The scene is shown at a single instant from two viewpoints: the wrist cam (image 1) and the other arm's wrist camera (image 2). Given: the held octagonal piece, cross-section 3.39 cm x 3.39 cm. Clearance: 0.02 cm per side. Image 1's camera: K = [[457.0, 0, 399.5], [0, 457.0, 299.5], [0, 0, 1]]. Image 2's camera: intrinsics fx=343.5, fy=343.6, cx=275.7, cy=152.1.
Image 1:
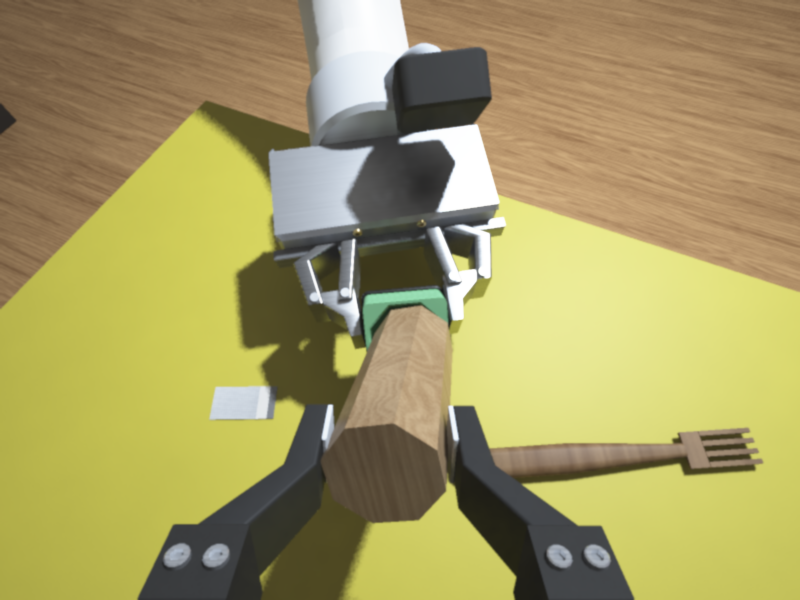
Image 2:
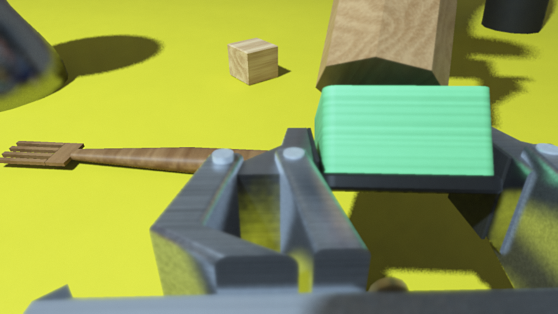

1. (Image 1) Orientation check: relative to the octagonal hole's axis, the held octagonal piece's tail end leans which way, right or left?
Left
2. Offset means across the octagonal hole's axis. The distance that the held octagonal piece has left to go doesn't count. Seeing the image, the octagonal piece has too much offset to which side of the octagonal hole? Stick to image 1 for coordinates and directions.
The right
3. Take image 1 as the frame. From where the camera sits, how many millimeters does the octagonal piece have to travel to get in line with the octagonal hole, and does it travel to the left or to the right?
2.6 mm, to the left
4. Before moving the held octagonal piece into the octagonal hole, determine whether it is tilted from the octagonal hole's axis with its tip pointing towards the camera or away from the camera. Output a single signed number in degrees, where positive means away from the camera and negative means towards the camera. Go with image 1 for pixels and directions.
-6
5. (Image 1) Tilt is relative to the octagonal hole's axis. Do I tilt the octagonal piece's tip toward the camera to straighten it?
No.
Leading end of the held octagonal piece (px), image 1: (413, 341)
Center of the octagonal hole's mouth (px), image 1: (407, 340)
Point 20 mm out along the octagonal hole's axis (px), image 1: (410, 354)
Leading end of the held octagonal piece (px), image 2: (377, 91)
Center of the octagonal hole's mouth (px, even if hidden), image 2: (385, 106)
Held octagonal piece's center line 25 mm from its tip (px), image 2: (388, 17)
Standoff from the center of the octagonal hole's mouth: 4.3 mm
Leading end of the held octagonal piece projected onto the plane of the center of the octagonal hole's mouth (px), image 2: (377, 106)
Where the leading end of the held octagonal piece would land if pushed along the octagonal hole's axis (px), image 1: (412, 339)
